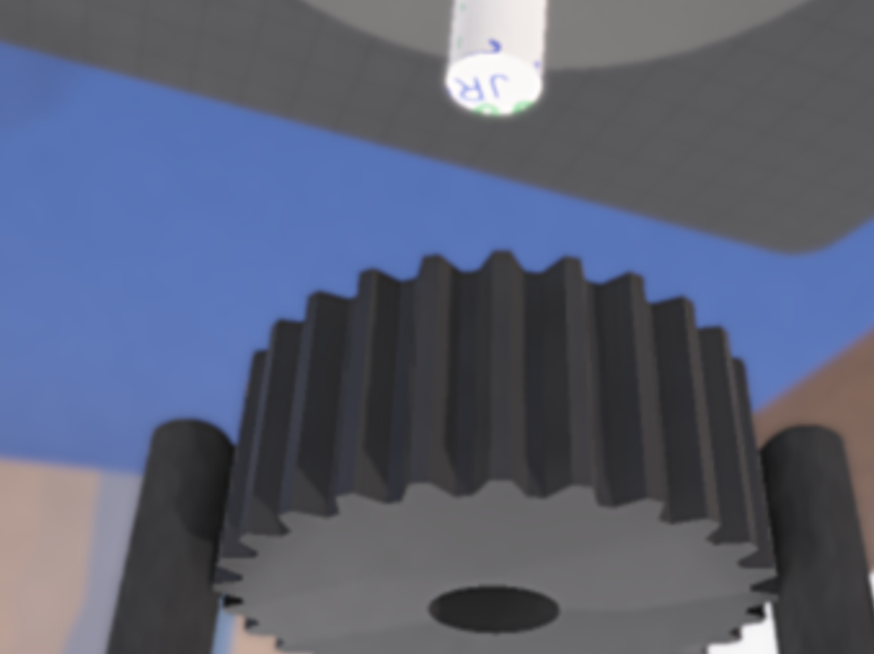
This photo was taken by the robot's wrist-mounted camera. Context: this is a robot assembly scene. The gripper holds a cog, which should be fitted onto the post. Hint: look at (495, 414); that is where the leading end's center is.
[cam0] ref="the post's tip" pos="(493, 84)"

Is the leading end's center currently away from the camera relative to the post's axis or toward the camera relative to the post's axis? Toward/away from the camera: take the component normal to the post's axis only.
Toward

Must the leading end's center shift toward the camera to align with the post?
No

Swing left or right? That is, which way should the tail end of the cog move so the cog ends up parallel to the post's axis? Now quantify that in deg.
3 degrees left

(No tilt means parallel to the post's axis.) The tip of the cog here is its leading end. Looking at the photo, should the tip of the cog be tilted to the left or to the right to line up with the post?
To the right.

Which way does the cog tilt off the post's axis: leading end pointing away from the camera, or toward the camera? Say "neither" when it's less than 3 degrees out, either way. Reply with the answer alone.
Away
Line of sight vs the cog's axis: 58 degrees
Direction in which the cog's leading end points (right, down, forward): [0.02, -0.86, 0.52]
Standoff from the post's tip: 43.0 mm
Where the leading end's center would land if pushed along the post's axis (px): (517, 78)
